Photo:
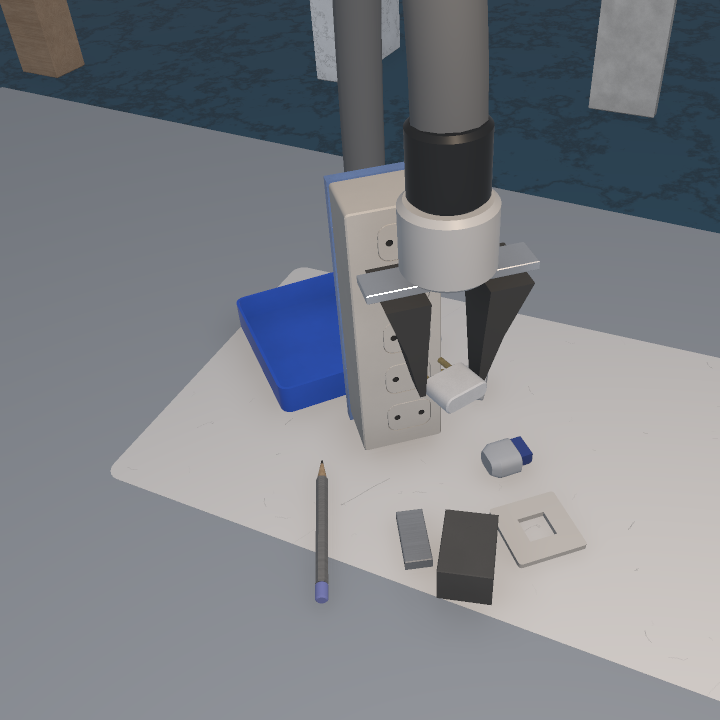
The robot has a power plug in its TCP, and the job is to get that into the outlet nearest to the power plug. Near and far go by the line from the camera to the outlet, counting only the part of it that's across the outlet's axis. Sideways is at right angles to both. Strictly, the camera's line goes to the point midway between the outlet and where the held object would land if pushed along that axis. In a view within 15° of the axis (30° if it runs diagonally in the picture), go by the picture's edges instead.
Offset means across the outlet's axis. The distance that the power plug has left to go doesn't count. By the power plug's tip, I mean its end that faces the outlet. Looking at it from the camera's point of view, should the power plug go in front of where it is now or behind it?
front
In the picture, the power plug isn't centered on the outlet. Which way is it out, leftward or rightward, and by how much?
Rightward, 4.2 mm
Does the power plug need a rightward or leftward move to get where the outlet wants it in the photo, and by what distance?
Leftward, 4.2 mm
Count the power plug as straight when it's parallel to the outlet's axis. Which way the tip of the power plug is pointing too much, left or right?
It points too much to the left.
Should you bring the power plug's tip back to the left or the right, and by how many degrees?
The right, 18°
